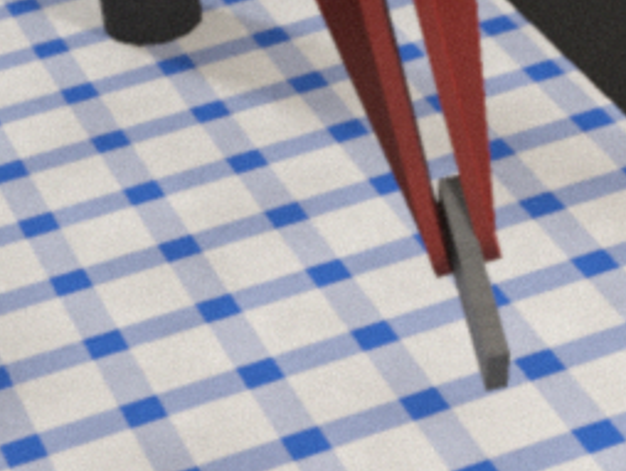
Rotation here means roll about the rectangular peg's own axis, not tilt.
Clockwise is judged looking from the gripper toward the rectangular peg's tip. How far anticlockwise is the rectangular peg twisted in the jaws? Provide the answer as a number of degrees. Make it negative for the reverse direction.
15
